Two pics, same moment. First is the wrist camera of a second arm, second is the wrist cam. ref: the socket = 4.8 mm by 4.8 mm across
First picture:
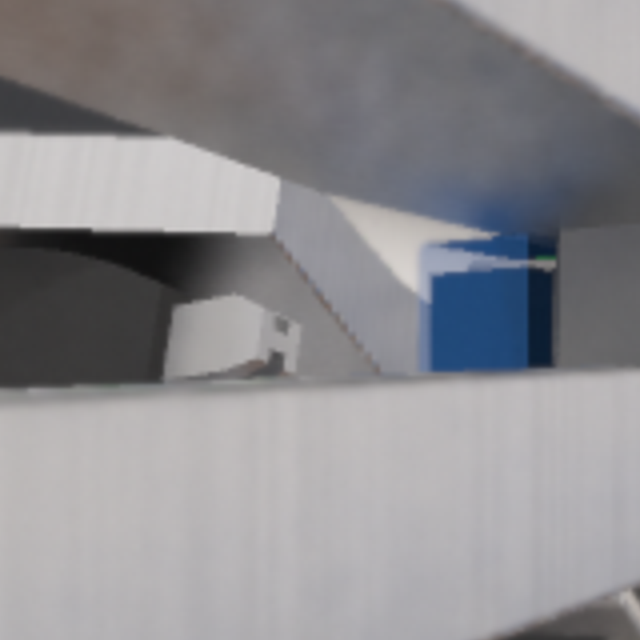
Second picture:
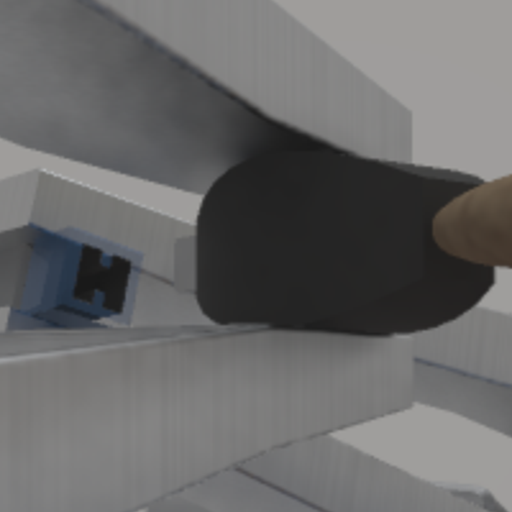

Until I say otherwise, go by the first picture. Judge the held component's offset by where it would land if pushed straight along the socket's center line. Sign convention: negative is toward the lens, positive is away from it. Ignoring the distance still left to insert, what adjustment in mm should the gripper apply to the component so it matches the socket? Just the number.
2
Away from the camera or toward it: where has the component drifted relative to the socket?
Toward it
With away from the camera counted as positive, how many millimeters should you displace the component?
2 mm
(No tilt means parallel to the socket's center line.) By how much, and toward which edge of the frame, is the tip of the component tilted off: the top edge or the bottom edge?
5.1° toward the top edge
